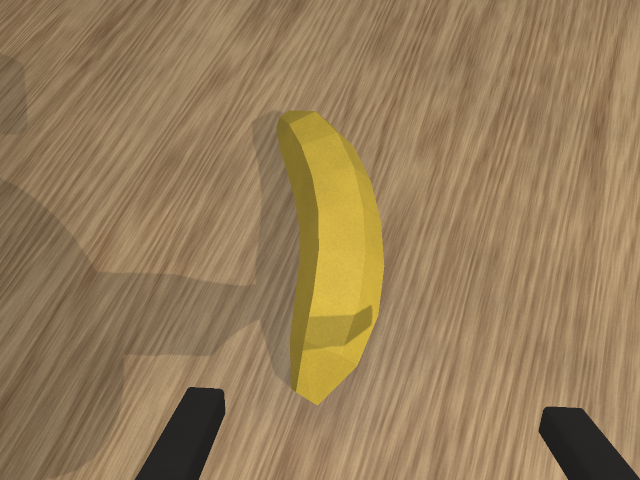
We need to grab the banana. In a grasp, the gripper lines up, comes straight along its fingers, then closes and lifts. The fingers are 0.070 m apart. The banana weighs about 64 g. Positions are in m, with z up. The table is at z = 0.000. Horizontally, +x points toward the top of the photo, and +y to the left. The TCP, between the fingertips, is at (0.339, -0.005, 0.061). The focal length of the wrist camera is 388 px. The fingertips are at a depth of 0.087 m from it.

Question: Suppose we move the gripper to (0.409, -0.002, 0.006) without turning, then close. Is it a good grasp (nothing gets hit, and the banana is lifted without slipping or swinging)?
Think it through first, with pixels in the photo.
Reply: Open fingertips: (267, 225) and (432, 230)
Their height above the table: 0.006 m
Way in: clear.
The fingers overlap it by 0.031 m from their tips.
Width at the pads: 0.032 m
Once gripped, the pads press on it head-on.
Weight: about 64 g
Center of mass: (329, 227)
The pads can hold that.
Answer: Yes.
